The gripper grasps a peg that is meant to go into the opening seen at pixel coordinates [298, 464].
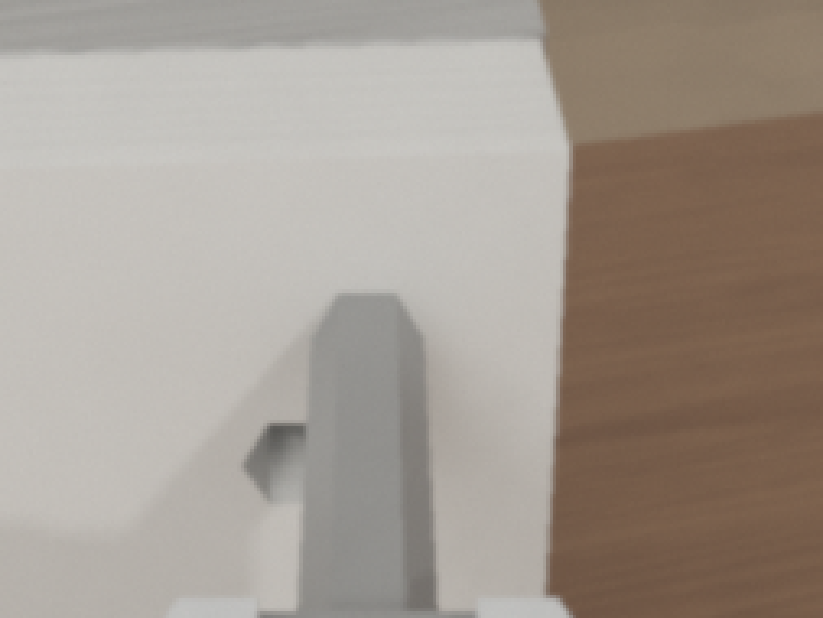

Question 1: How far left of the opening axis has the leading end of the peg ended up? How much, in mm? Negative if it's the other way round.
-7.7

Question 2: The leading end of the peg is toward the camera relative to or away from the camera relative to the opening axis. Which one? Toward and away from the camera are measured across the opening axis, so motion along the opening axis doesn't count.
Toward

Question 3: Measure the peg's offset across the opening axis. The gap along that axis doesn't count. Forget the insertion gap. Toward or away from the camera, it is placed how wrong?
Too much toward the camera

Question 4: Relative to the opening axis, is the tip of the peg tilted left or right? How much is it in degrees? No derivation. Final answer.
Right, 3°

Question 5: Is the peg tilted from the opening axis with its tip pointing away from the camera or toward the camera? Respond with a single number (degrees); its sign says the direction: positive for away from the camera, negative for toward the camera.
7

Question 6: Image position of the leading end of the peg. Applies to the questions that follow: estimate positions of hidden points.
[367, 336]

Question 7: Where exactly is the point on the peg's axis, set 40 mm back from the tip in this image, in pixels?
[367, 542]

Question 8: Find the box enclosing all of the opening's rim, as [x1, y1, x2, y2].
[244, 421, 352, 505]

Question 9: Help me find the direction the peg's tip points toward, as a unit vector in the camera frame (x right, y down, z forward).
[0.00, -0.53, 0.85]

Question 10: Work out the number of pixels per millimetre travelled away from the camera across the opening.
8.3

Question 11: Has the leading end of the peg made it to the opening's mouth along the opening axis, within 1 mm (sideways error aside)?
Yes

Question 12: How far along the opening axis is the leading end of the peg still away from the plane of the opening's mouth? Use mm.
0.8 mm

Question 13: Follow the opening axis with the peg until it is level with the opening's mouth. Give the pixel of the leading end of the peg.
[367, 331]
